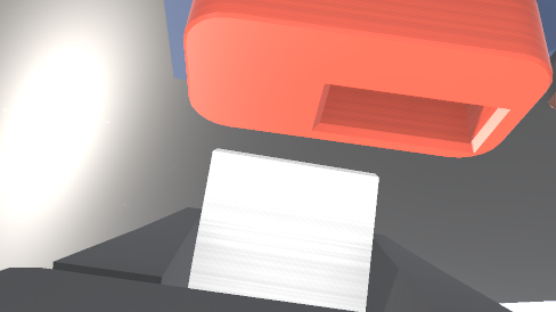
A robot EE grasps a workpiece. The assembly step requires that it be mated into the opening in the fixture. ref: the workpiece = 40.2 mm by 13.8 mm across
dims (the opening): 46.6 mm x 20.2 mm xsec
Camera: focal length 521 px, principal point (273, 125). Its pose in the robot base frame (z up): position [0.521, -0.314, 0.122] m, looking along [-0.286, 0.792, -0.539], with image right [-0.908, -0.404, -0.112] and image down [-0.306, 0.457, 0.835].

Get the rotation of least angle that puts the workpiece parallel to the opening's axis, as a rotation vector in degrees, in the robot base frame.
[17, 5, 0]
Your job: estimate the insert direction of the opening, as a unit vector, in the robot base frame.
[0.00, 0.00, -1.00]
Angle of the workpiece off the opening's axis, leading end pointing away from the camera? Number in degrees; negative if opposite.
-18
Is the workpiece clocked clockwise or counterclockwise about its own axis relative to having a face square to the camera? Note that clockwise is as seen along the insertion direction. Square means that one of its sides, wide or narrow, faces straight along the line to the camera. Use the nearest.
clockwise
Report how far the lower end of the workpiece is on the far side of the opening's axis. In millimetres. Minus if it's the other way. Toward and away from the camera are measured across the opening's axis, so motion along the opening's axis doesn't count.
-12.8
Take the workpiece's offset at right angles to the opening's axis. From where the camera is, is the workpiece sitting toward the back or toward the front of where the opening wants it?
front
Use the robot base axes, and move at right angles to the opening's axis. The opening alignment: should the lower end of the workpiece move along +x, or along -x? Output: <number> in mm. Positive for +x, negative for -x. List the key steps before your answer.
Move right ≈ 28.9 mm, along [-0.86, -0.50, 0.00]
Move farther from the camera ≈ 12.8 mm, along [-0.50, 0.86, 0.00]
x: 28.9 × -0.86 + 12.8 × -0.5 = -31.3 mm
Answer: -31.3
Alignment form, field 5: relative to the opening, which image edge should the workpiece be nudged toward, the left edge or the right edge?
Right edge
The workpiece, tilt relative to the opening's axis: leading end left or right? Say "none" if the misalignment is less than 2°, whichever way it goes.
right
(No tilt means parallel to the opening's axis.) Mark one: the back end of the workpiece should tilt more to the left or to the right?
right
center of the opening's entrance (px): (404, 120)
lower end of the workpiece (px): (294, 165)
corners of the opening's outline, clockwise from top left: (330, 88), (500, 112), (470, 149), (319, 128)
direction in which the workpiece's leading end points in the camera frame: [0.15, -0.96, 0.25]
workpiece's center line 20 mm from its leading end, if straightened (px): (286, 241)
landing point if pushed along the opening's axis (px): (301, 91)
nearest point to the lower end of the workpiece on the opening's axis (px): (406, 194)
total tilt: 18°
